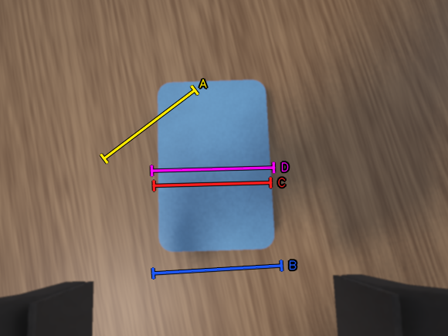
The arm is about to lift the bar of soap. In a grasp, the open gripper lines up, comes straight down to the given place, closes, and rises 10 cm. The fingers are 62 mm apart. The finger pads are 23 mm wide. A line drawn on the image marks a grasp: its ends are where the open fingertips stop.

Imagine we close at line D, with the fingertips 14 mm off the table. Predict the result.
It's held firmly, and lifts cleanly.
